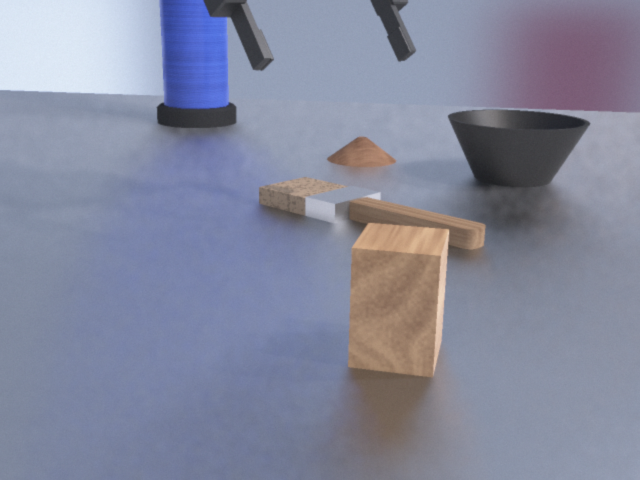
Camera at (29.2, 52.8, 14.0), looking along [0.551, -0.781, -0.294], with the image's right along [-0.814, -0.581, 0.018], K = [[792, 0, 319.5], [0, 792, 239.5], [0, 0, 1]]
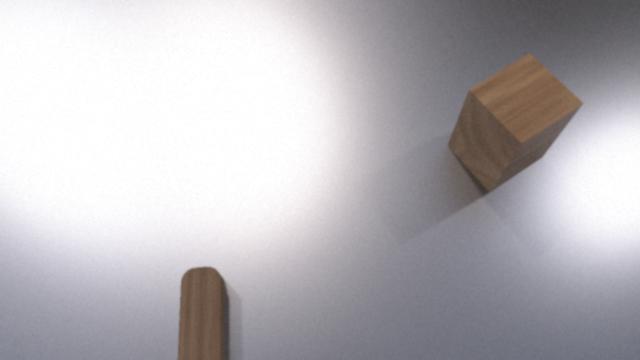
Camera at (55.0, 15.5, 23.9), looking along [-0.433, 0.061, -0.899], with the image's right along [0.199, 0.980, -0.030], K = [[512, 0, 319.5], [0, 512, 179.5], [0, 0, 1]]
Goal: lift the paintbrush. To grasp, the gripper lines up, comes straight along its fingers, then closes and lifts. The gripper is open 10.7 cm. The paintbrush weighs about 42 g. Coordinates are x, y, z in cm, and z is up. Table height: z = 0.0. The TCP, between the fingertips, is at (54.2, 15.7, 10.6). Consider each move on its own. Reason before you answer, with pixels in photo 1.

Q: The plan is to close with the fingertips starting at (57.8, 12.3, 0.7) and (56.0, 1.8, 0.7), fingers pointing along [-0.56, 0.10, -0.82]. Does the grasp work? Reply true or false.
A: Open fingertips: (320, 210) and (423, 186)
Their height above the table: 0.7 cm
Way in: clear.
The fingers overlap it by 1.1 cm from their tips.
Width at the pads: 4.8 cm
Once gripped, the pads press on it head-on.
Weight: about 42 g
Center of mass: (353, 206)
The pads can hold that.
Answer: true

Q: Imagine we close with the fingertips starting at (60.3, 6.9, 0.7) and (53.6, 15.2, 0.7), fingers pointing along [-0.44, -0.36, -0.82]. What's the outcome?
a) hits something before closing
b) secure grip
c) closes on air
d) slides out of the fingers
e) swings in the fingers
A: Open fingertips: (335, 190) and (350, 232)
Their height above the table: 0.7 cm
Way in: a finger hits the paintbrush at (322, 183).
Answer: a

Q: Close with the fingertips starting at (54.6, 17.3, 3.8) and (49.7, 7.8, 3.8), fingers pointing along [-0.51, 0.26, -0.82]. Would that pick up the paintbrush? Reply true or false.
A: Open fingertips: (315, 186) and (469, 171)
Their height above the table: 3.8 cm
Way in: clear.
Between the pads: nothing. They close 2.7 cm short of it.
Answer: false

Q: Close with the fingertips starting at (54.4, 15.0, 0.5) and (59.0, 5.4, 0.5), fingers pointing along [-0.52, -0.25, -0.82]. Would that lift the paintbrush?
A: Open fingertips: (339, 233) and (362, 192)
Their height above the table: 0.5 cm
Way in: clear.
The fingers overlap it by 1.4 cm from their tips.
Width at the pads: 5.4 cm
Once gripped, the pads press on it about 15° from head-on.
Weight: about 42 g
Center of mass: (353, 206)
The pads can hold that.
Answer: Yes

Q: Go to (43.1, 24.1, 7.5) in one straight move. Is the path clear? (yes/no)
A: Path of the gripper's tip: (342, 60) to (450, 166)
Height above the table: 10.6 cm to 7.5 cm
Nothing is in the way.
Answer: yes

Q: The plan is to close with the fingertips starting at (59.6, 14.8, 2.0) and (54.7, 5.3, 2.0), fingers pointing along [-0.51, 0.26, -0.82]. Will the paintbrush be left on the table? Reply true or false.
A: Open fingertips: (274, 194) and (416, 179)
Their height above the table: 2.0 cm
Way in: clear.
Between the pads: nothing. They close 0.5 cm short of it.
Answer: true
